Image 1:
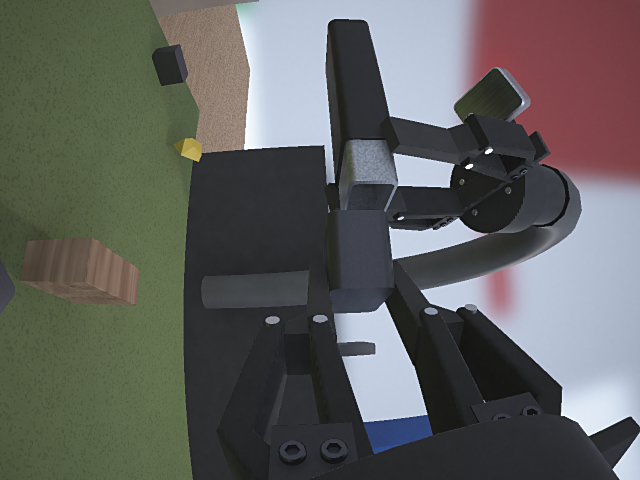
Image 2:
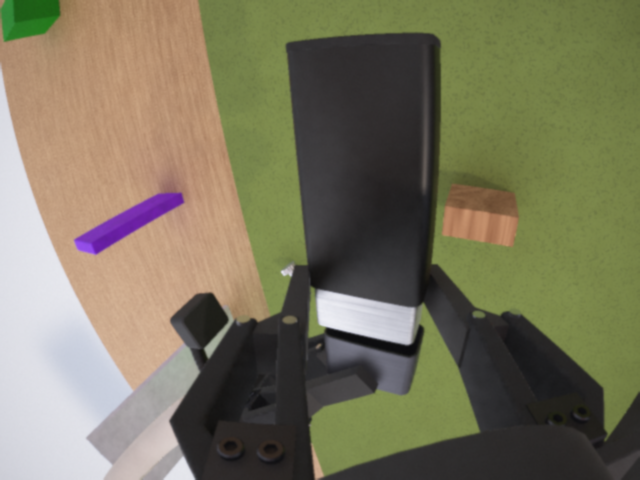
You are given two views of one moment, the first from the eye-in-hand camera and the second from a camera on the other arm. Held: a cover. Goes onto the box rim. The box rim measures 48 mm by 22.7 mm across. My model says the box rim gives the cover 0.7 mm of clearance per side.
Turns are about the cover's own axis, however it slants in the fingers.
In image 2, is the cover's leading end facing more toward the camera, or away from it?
toward
